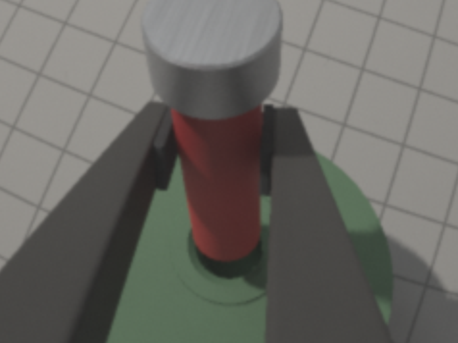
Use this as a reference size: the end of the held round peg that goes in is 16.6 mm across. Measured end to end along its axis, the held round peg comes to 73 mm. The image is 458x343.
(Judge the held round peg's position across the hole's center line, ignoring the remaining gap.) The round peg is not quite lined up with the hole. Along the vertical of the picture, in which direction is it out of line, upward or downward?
Upward

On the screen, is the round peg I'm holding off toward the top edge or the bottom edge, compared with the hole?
top

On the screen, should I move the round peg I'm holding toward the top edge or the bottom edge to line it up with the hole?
bottom

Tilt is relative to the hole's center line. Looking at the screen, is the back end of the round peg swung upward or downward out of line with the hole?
upward

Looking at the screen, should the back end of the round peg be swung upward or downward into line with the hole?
downward

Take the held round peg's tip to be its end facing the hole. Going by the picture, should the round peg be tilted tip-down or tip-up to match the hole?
tip-up
